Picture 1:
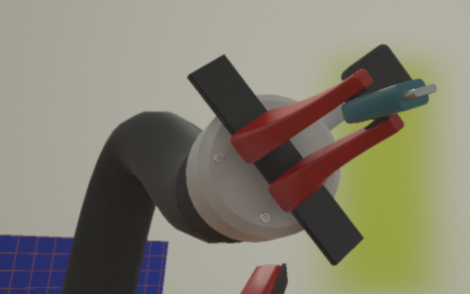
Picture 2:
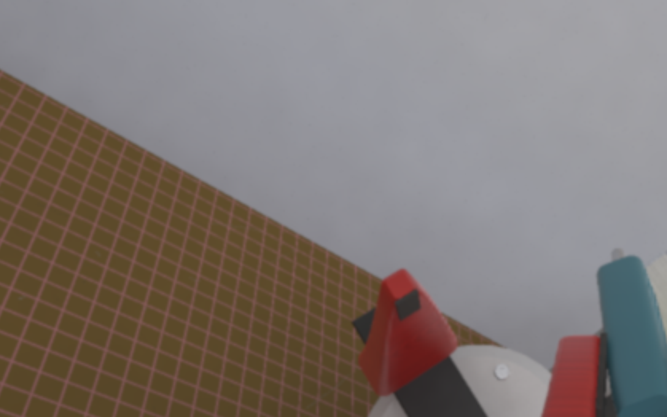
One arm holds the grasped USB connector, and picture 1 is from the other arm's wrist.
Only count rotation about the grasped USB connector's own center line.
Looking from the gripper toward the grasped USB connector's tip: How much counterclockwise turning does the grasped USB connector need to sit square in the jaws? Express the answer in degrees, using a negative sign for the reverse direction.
-18.9

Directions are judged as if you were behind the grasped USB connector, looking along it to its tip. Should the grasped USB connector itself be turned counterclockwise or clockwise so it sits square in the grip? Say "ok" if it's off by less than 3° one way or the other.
clockwise
